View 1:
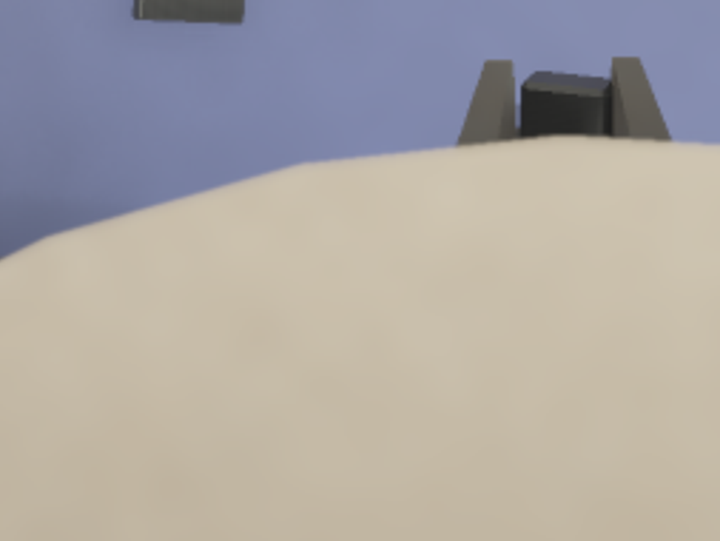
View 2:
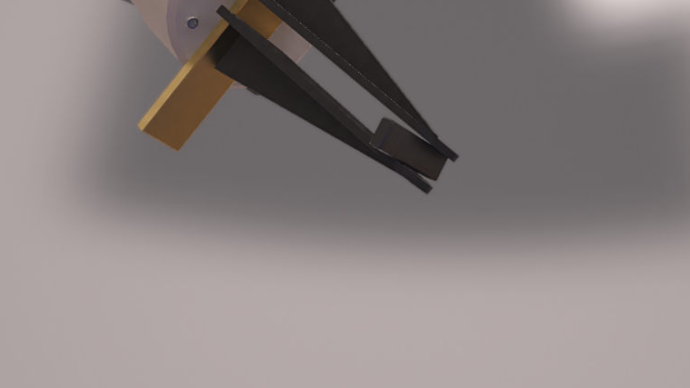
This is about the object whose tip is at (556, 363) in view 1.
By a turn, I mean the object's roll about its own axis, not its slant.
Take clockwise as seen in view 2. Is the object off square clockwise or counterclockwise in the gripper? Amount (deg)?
13° counterclockwise

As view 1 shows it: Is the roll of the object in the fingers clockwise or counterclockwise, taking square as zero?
clockwise
